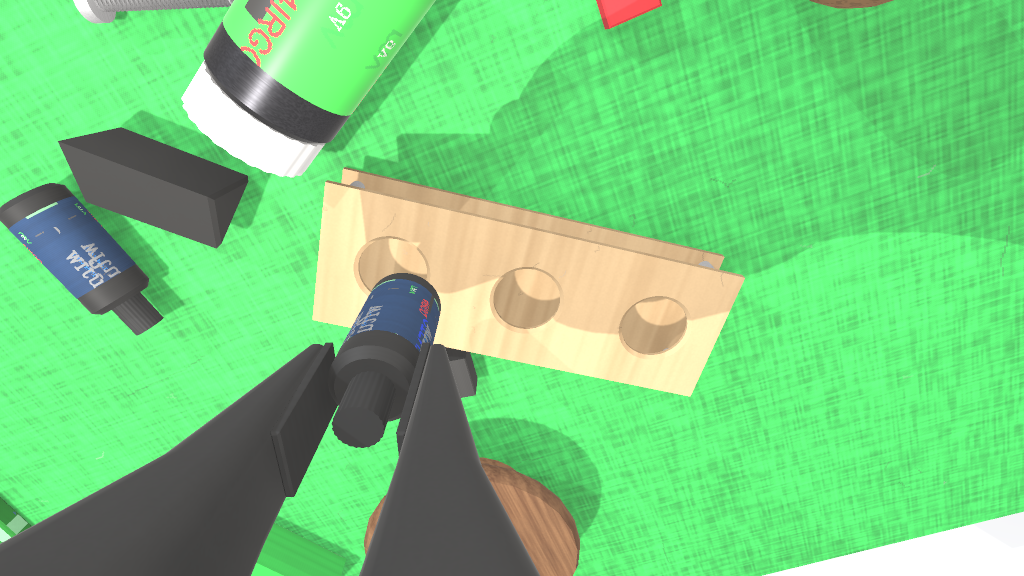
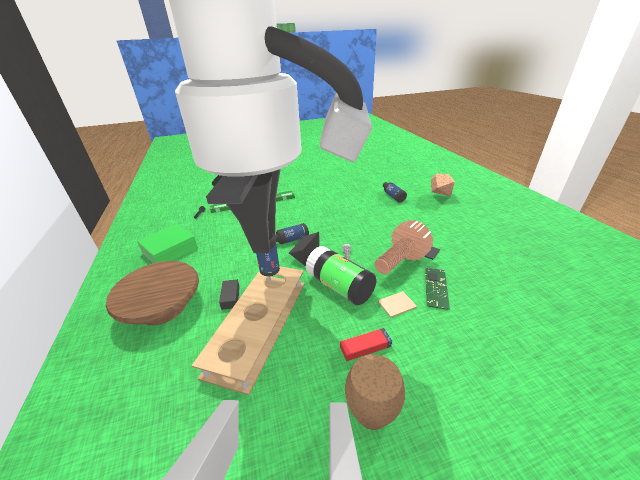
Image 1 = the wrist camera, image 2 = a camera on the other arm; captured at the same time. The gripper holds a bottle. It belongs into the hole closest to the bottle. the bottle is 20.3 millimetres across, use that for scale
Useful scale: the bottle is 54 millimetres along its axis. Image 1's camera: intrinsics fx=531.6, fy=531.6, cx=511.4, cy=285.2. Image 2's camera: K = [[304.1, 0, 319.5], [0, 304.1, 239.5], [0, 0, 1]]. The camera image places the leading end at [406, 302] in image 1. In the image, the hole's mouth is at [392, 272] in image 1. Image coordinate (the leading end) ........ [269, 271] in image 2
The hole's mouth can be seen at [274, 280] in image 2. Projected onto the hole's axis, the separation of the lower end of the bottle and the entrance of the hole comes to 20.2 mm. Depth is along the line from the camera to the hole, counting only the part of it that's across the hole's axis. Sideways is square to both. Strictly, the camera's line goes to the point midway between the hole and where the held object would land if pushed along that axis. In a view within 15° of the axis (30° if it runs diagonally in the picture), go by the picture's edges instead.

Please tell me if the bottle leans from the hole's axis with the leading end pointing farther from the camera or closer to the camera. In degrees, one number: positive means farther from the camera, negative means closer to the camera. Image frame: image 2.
0
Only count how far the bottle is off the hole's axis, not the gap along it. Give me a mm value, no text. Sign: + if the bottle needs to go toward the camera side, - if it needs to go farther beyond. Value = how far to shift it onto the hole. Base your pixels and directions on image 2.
-7.6
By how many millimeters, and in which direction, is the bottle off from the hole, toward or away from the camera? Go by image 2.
7.6 mm toward the camera
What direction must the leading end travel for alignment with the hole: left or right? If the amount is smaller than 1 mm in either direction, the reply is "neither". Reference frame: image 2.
right
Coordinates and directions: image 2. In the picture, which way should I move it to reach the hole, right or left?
right
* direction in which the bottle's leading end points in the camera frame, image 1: [-0.01, -0.42, 0.91]
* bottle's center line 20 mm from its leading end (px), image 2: [267, 255]
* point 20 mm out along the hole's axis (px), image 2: [272, 266]
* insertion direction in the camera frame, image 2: [0.04, 0.82, 0.57]
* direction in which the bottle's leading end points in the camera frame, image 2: [0.04, 0.82, 0.57]
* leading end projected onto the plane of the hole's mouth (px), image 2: [272, 285]
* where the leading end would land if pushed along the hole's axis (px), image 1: [417, 274]
